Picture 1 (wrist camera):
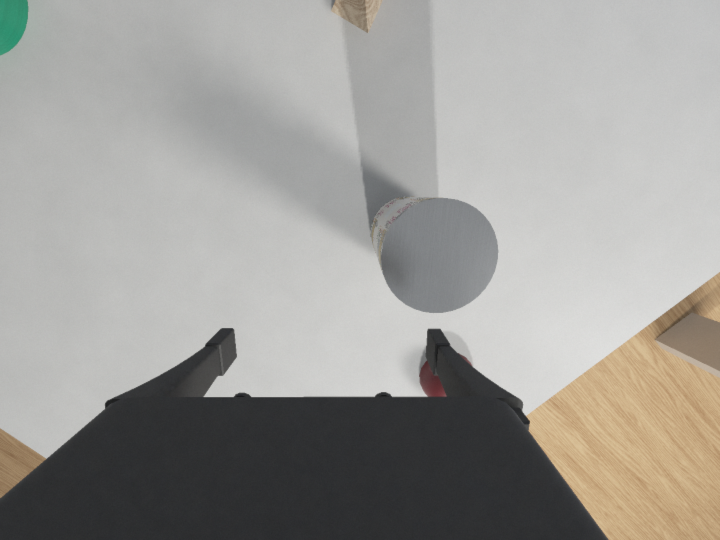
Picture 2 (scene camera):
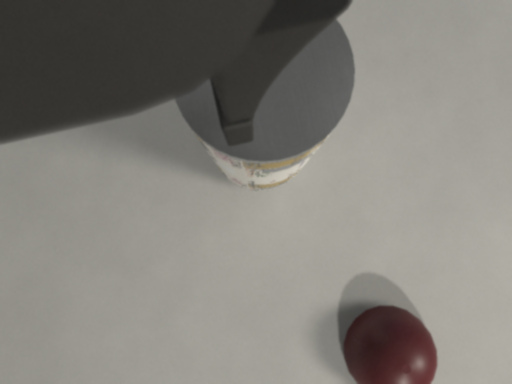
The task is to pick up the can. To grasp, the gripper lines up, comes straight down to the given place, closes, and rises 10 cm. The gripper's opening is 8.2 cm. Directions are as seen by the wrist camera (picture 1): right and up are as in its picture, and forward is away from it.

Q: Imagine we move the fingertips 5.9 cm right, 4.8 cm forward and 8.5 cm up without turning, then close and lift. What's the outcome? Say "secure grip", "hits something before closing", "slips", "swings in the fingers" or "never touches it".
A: never touches it

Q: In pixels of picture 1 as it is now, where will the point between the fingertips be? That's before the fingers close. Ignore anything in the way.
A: (438, 180)
